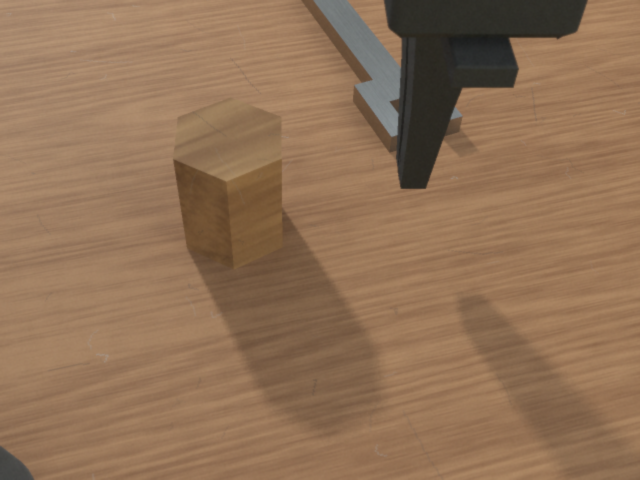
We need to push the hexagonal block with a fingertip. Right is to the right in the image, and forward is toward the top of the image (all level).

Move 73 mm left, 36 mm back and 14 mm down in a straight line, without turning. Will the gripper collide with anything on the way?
Yes.
